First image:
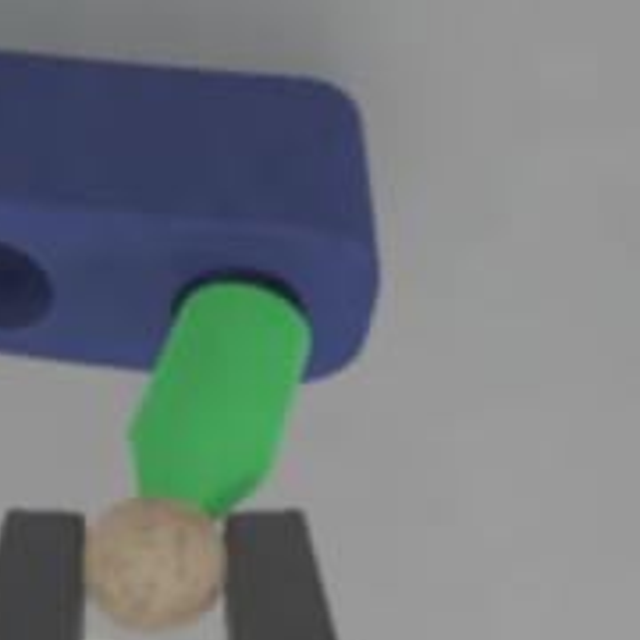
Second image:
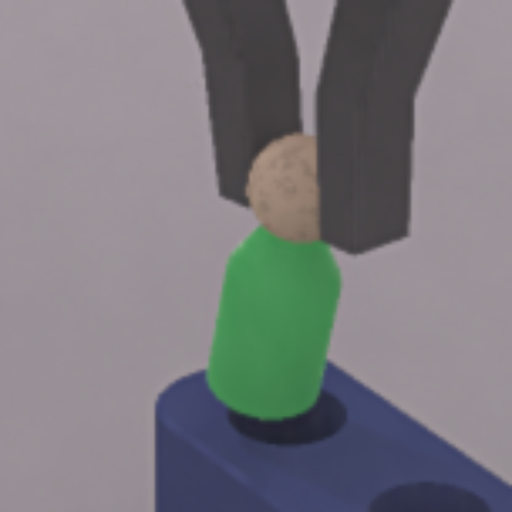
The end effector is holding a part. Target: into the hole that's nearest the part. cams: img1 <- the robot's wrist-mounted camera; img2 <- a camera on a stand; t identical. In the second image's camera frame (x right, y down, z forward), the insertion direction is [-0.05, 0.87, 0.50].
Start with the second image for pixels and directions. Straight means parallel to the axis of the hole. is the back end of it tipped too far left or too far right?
right
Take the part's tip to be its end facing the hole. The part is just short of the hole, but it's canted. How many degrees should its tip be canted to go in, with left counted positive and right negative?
-8°
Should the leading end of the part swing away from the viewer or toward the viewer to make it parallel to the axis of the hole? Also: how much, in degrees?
toward, 10°
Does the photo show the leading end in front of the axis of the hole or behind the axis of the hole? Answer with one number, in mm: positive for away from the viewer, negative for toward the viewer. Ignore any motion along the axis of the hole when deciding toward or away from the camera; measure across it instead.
-1.3
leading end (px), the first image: (245, 327)
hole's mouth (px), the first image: (237, 313)
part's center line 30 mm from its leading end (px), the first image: (157, 559)
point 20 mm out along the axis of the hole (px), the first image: (227, 455)
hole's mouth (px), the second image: (287, 413)
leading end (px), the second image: (262, 383)
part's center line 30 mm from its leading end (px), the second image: (301, 192)
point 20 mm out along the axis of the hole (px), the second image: (290, 273)
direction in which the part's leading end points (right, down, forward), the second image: [-0.19, 0.76, 0.62]
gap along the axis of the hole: 5.1 mm
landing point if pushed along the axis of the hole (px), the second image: (262, 418)
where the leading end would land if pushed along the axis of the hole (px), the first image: (247, 294)
